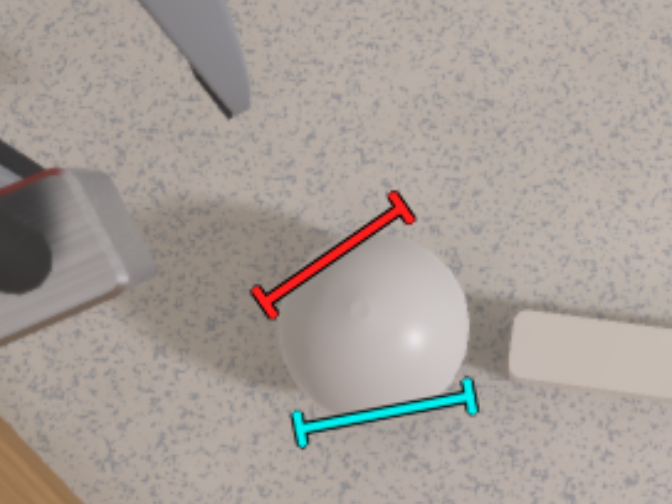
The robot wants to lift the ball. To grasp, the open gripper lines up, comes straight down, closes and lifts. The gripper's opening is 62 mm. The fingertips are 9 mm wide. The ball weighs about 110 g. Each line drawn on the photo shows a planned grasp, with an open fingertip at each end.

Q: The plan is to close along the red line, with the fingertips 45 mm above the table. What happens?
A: It slips out as the fingers close.
